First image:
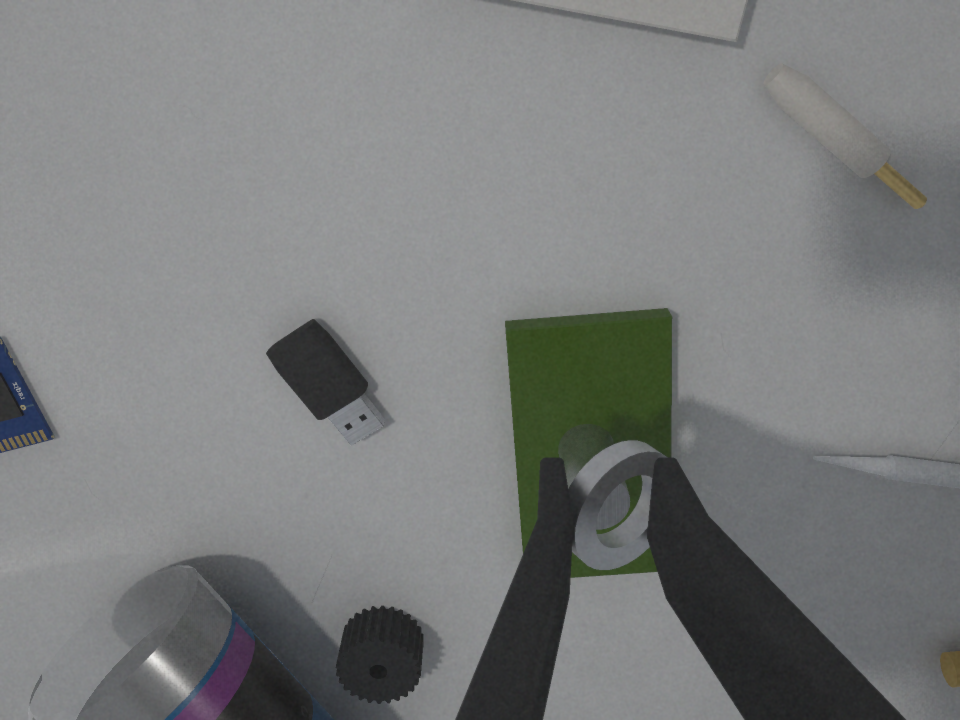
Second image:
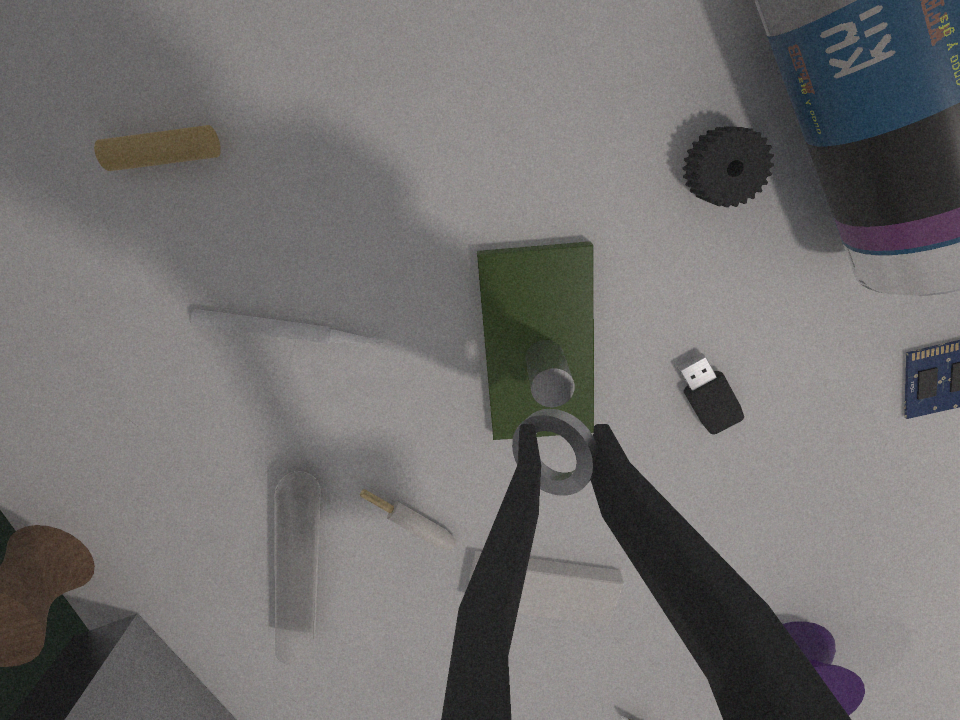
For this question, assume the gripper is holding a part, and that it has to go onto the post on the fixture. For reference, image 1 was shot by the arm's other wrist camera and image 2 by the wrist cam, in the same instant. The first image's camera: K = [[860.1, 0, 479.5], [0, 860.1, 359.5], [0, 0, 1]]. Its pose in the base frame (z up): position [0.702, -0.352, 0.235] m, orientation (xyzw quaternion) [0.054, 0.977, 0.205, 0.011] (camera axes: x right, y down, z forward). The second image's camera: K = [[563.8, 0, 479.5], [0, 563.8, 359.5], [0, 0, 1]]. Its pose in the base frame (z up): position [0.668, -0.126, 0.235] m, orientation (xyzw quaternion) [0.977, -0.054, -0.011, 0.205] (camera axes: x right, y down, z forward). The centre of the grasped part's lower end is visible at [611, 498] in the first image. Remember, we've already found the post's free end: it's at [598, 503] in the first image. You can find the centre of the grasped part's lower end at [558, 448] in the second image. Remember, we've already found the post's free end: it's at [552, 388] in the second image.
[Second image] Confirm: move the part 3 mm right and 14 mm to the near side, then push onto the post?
No. Tilt the part's rear end 30° right and 11° to the far side, pivoting on its leading end. Then make that move, and guide it straight on.
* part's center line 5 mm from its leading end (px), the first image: [625, 509]
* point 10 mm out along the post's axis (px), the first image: [603, 525]
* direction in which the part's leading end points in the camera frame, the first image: [-0.53, -0.37, 0.76]
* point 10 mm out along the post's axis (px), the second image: [556, 400]
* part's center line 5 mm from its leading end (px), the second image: [552, 454]
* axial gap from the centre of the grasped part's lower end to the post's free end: 20 mm
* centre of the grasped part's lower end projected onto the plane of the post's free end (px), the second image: [551, 420]
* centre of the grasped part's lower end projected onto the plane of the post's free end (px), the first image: [600, 456]
